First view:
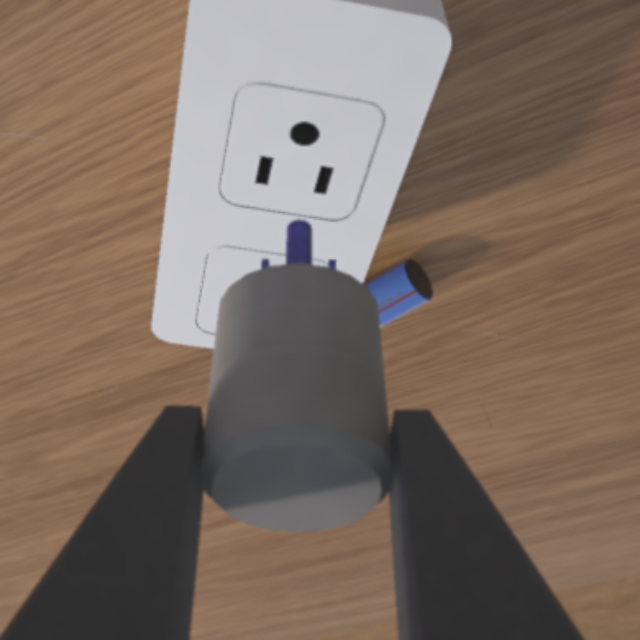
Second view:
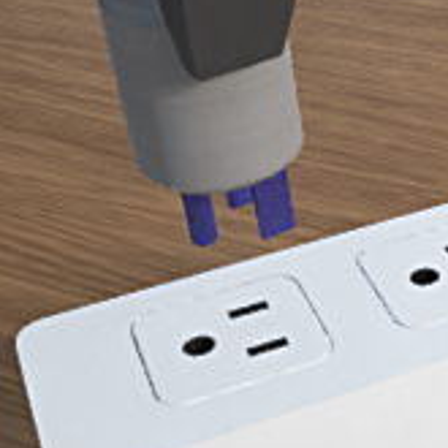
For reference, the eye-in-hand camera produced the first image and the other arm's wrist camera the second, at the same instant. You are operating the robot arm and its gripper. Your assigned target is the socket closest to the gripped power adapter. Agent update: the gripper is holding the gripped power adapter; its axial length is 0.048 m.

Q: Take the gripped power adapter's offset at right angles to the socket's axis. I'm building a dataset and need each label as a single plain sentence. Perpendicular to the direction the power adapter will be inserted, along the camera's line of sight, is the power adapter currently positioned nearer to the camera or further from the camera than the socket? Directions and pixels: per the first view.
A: It is positioned further from the camera.
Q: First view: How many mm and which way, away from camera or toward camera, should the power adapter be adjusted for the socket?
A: 5.0 mm toward the camera.
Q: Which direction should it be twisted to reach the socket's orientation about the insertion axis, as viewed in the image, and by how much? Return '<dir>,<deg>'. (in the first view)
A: clockwise,10.8
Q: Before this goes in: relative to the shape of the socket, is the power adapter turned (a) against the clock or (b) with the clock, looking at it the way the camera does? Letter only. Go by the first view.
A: a
